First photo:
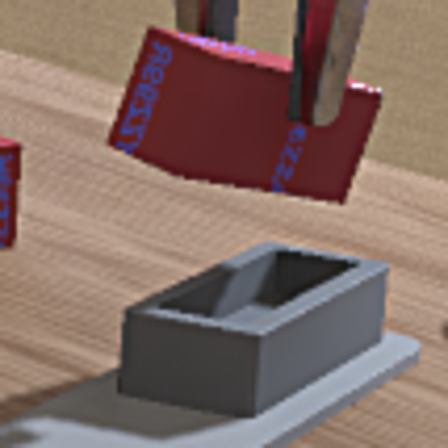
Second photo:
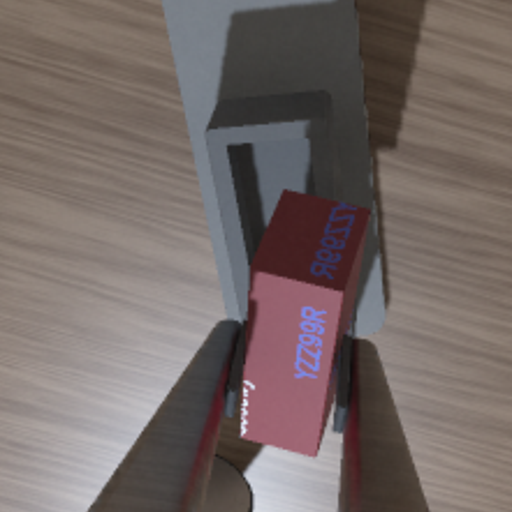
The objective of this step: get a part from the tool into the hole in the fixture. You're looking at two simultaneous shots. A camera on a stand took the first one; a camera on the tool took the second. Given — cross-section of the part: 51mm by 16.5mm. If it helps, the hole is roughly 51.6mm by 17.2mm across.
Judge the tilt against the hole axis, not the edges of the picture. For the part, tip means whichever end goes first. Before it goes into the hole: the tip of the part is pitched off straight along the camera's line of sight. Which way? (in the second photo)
Toward the lens

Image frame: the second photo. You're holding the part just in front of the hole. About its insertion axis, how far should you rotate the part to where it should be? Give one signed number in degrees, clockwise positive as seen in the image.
-14°

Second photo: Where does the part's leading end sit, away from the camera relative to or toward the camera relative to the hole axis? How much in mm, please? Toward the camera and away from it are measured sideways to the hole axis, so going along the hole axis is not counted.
Toward, 2.2 mm

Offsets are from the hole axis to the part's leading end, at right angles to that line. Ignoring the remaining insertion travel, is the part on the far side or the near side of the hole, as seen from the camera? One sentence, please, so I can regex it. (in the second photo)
It is on the near side.

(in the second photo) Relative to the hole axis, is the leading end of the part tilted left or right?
Right

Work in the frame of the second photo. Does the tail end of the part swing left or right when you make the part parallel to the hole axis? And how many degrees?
Right, 8°
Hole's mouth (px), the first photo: (262, 284)
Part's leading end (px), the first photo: (228, 176)
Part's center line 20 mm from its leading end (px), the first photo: (267, 69)
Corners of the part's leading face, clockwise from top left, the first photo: (105, 144), (276, 174), (344, 205), (176, 178)
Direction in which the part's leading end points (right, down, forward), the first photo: [-0.35, 0.94, 0.03]
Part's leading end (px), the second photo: (314, 292)
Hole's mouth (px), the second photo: (284, 249)
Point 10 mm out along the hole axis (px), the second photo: (279, 273)
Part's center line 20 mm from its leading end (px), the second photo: (288, 365)
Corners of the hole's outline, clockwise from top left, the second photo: (226, 144), (308, 137), (335, 341), (263, 345)
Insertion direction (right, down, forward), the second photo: [0.09, -0.56, 0.82]
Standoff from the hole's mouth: 18.4 mm
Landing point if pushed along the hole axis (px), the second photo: (320, 246)
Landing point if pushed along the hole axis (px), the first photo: (220, 277)

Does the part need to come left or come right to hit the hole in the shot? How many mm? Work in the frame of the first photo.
Right, 7.4 mm

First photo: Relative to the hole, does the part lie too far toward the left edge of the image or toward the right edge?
It lies too far toward the left edge.
